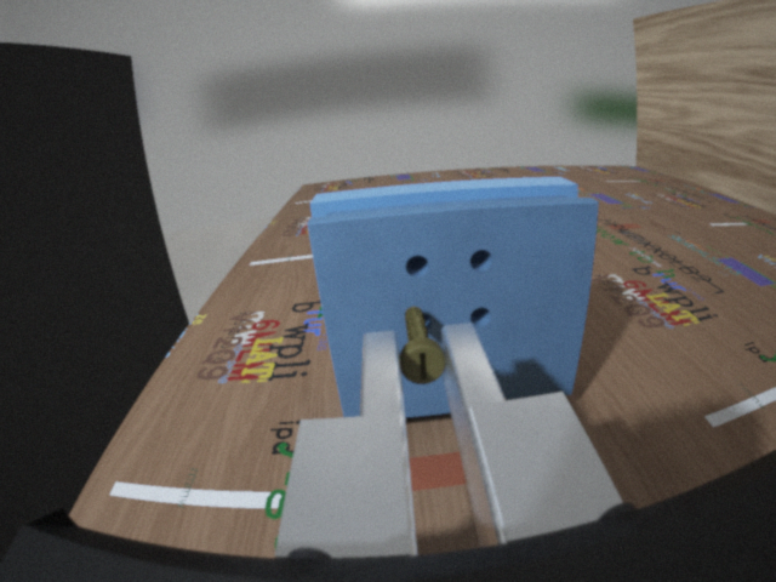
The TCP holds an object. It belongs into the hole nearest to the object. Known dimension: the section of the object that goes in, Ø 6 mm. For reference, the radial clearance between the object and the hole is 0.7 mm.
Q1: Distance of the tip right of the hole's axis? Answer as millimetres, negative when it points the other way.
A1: -1.8
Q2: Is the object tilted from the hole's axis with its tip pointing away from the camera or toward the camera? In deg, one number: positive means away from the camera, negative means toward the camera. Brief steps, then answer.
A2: Tip at (413, 314)
30 mm back along its center line: (422, 360)
If it were straight, that would be at (423, 370)
The difference has a component of 9.2 px toward the camera
At about 3.15 px/mm, that's 9.2 / 3.15 = 2.9 mm
Its tail end leans asin(2.9 / 30) = 6° that way, so its tip points away from the camera
So: 6
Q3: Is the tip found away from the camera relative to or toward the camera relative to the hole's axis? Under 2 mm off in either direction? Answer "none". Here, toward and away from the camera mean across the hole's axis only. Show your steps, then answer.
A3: Tip at (413, 314), hole at (421, 323)
Gap along the axis ≈ 3.9 mm
Pushed straight in, it lands at (412, 308)
Its miss has a component of 15.7 px toward the camera
Scale that way ≈ 2.62 px/mm
Offset = 15.7 / 2.62 = 6.0 mm
So: toward
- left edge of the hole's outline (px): (410, 325)
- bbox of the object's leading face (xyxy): [404, 306, 422, 322]
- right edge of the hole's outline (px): (431, 321)
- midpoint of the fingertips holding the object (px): (420, 355)
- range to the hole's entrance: 13.5 cm
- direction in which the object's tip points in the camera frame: [-0.01, -0.34, 0.94]
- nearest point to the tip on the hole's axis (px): (422, 329)
